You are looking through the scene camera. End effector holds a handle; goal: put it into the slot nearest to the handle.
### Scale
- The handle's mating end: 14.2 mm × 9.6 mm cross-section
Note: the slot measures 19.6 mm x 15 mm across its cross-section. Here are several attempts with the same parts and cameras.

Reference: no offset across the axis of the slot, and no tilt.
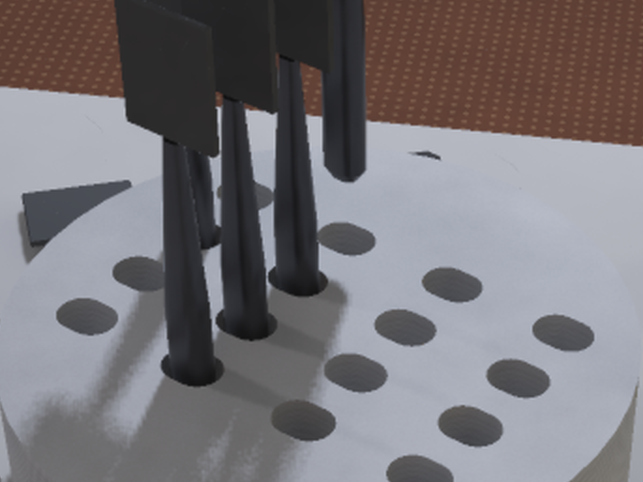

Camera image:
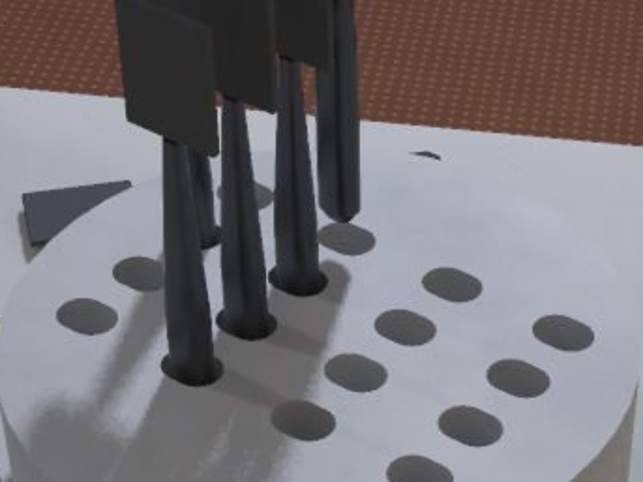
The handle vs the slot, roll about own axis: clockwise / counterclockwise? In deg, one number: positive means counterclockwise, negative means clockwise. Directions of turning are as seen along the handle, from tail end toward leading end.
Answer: -1.1
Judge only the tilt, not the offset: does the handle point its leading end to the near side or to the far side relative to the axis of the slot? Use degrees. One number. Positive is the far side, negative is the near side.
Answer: 0.0
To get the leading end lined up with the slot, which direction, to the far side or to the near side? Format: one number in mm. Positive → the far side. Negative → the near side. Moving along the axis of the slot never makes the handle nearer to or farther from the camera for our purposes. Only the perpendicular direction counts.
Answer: 3.3
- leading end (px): [339, 216]
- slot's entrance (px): [346, 238]

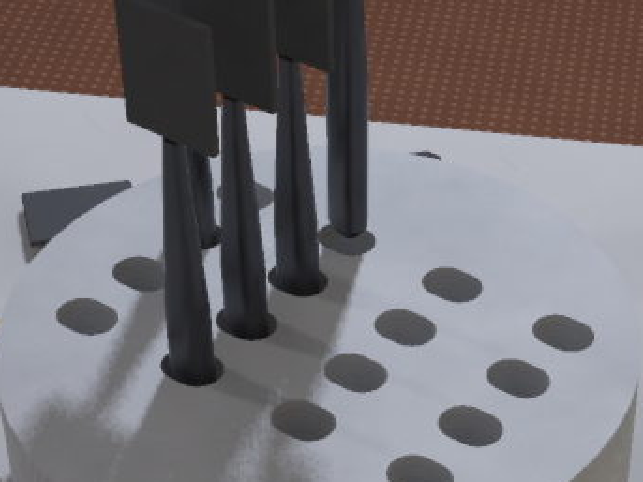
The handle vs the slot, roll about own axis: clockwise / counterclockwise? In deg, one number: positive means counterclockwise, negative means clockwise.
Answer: -12.5
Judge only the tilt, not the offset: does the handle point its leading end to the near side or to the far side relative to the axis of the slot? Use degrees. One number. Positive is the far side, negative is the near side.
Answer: -1.5
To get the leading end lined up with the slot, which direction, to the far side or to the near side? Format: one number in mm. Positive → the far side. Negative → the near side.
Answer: -0.7
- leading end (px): [347, 231]
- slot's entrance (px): [346, 238]

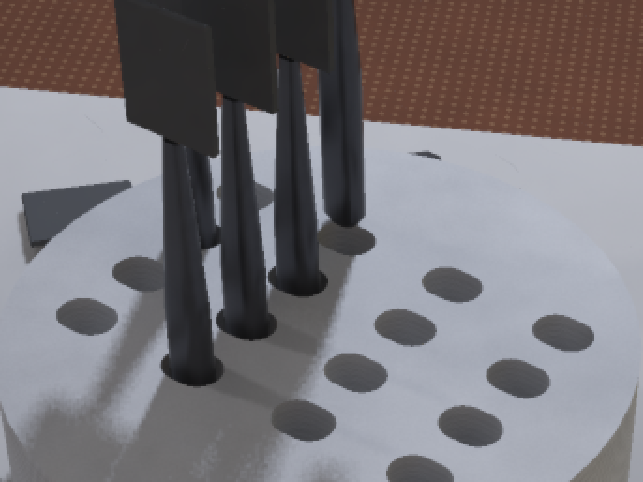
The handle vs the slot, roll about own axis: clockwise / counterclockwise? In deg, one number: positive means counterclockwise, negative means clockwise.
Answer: 1.2
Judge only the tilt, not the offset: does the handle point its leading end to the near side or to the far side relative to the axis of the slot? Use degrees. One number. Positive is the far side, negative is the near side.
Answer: 2.9
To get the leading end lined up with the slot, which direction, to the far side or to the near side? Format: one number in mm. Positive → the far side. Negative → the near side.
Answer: -9.0
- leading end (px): [344, 220]
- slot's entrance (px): [346, 238]

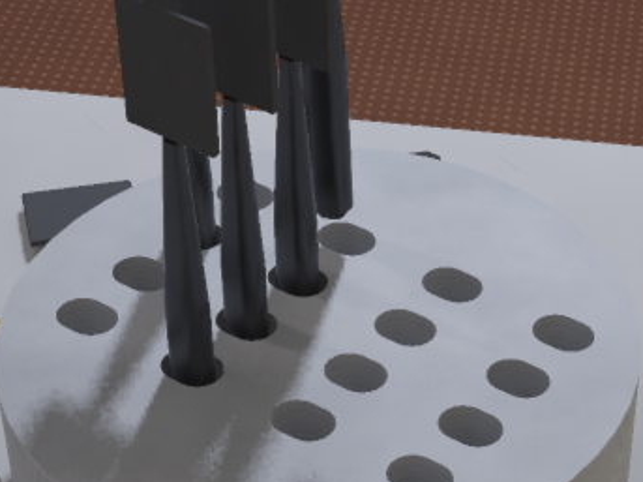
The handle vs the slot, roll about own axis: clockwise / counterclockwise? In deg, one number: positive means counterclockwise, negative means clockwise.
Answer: 22.1
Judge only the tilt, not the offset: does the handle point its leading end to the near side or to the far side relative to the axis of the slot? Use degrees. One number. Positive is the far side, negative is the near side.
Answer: -0.2
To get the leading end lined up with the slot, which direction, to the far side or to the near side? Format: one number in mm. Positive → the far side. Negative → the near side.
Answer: -1.6
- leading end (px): [331, 213]
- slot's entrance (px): [346, 238]

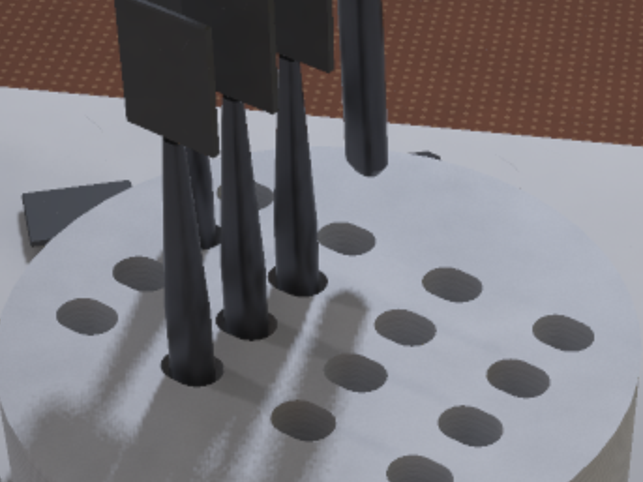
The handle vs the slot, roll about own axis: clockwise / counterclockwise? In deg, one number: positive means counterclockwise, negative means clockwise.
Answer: -3.8
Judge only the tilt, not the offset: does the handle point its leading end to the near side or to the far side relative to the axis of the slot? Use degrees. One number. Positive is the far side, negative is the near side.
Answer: 2.3
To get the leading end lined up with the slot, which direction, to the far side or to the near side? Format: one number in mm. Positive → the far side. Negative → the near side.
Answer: 1.7
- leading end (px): [367, 170]
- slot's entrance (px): [346, 238]

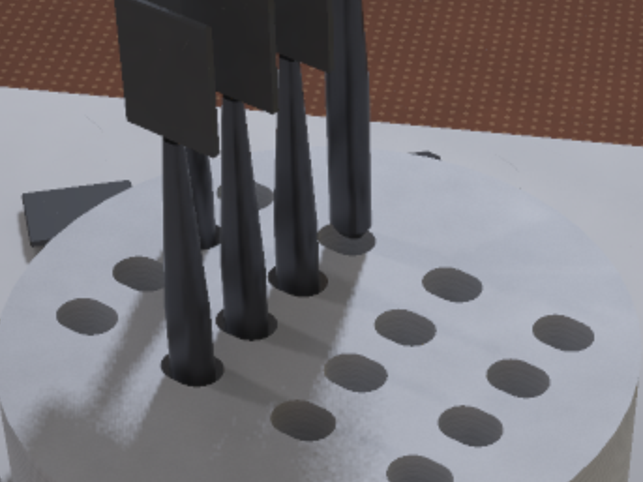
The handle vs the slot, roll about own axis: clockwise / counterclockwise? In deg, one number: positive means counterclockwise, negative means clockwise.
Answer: 0.0
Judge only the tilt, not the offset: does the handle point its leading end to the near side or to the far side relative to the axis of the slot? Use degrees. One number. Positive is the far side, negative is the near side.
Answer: 0.1
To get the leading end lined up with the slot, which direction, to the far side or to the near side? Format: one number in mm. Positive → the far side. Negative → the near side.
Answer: -1.3
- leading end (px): [350, 232]
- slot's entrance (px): [346, 238]

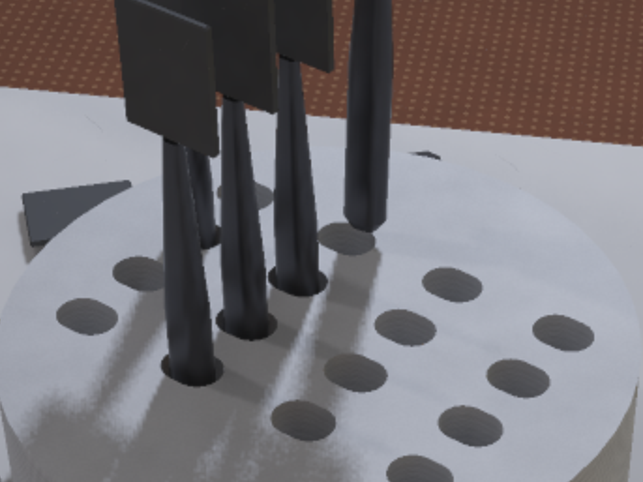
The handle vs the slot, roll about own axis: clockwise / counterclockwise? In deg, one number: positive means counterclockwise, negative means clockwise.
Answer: 7.8
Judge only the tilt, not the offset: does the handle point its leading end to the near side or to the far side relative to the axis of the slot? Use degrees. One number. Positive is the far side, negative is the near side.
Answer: -5.1
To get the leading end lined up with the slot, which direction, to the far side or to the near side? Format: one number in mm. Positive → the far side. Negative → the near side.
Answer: -0.1
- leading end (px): [364, 226]
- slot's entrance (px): [346, 238]
